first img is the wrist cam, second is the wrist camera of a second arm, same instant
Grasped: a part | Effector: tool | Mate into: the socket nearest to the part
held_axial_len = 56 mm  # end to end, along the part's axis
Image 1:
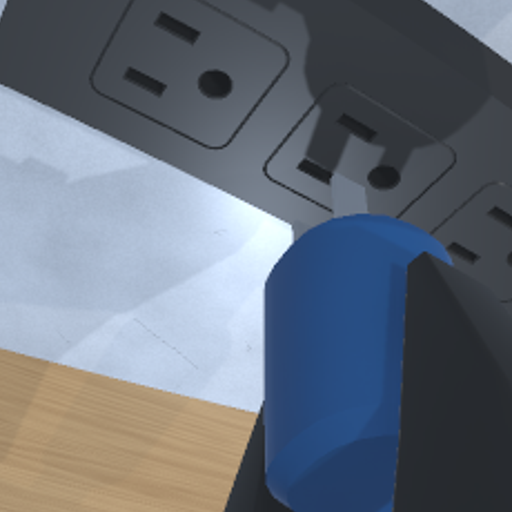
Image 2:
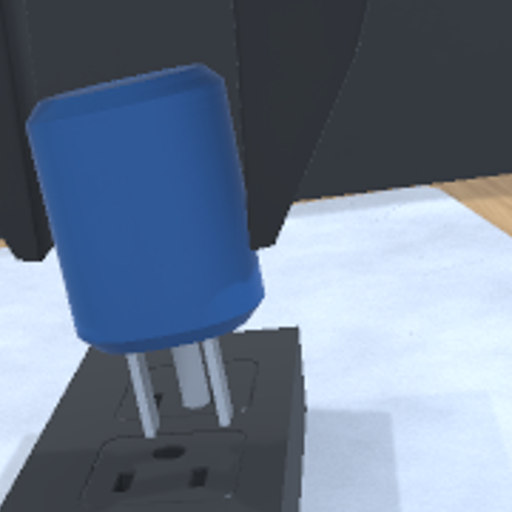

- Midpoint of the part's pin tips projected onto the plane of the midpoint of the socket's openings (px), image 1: [351, 188]
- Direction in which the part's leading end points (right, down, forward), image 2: [0.21, 0.93, 0.31]
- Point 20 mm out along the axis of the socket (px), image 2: [149, 357]
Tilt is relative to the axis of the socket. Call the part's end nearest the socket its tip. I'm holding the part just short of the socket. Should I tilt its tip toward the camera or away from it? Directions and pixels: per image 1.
Toward the camera.
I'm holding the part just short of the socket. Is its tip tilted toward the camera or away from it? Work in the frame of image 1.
Away from the camera.
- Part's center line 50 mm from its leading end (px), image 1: [377, 448]
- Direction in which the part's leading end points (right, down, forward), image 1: [-0.14, -0.78, 0.61]
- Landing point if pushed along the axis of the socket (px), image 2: [199, 458]
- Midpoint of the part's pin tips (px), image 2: [193, 416]
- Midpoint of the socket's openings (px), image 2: [164, 466]
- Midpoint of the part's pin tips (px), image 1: [350, 216]
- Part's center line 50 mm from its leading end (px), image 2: [129, 123]
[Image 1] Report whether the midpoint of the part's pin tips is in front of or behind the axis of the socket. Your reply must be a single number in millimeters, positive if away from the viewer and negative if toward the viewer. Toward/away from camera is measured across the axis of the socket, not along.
+6
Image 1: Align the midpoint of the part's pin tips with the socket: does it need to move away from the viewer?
No
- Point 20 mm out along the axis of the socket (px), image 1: [356, 238]
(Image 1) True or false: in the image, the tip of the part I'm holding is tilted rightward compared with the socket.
False
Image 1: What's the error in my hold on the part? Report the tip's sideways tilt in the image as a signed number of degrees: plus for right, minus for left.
-5.6°
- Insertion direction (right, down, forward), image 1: [-0.04, -0.80, 0.59]
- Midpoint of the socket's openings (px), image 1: [358, 163]
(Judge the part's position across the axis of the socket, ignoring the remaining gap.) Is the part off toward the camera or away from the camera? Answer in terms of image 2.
away from the camera
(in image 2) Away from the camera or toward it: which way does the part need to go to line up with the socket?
toward
